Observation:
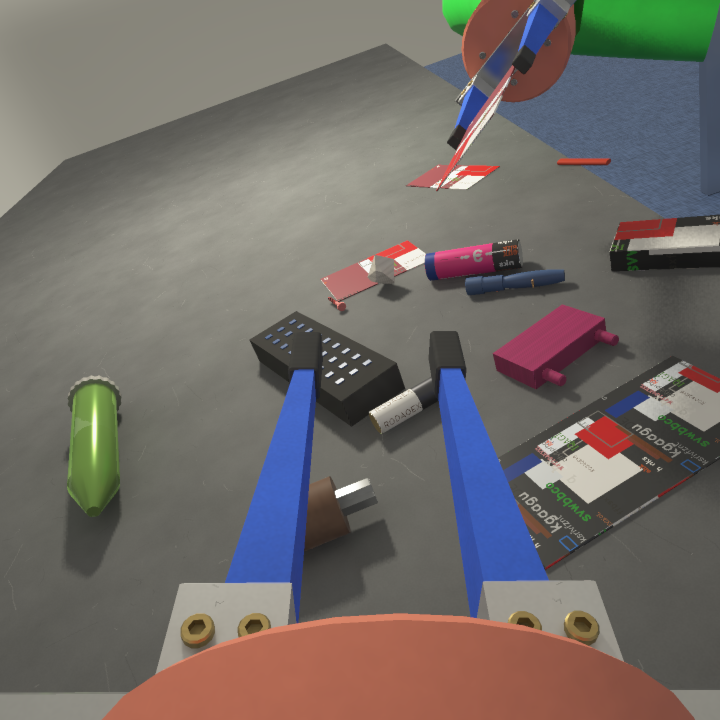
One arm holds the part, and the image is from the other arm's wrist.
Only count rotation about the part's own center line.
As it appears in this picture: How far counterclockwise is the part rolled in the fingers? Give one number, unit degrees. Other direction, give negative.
4

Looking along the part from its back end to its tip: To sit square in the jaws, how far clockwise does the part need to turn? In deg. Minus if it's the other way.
-4

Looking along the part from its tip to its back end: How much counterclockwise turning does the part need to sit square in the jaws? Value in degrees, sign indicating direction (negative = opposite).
-4
